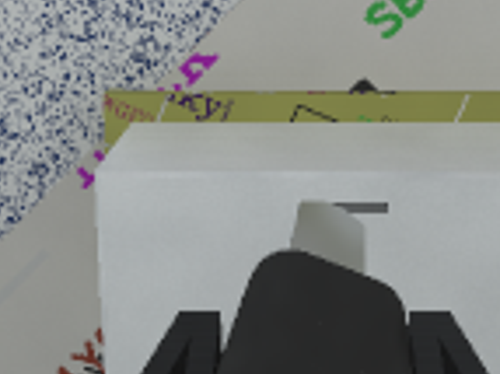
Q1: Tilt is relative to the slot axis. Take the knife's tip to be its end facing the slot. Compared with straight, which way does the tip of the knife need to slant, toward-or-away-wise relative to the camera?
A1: Toward the camera
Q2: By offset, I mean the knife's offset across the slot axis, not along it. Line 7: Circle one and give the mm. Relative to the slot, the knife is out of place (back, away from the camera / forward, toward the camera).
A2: Forward, toward the camera, 3.8 mm
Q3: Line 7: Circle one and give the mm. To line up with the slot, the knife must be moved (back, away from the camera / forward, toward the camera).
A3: Back, away from the camera, 3.8 mm
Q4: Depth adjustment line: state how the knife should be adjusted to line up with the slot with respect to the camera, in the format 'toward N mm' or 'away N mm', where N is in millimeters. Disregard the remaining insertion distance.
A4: away 3.8 mm
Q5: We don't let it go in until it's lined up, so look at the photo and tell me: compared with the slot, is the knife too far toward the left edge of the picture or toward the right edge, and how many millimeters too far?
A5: Toward the left edge, 3.8 mm
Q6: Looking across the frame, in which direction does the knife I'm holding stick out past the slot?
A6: To the left.
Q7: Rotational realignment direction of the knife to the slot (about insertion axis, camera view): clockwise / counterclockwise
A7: counterclockwise
